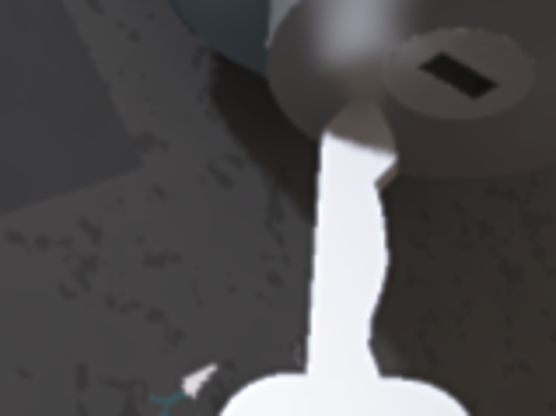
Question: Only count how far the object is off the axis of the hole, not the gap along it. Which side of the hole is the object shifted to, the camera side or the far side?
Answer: The far side, 4.8 mm.

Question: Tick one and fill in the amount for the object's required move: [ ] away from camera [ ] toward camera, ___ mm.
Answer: Toward camera, 4.8 mm

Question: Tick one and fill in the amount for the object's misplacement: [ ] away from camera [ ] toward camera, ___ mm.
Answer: Away from camera, 4.8 mm

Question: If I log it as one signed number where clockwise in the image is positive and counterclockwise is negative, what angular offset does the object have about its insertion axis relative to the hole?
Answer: -40°

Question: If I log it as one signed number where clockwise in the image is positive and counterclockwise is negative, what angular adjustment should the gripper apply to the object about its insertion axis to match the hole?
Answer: 40°

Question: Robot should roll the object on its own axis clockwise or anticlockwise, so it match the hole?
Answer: clockwise

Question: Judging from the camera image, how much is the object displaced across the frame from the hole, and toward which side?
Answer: 7.9 mm toward the left

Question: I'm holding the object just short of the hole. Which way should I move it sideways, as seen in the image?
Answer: Right.

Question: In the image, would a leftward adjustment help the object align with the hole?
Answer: No
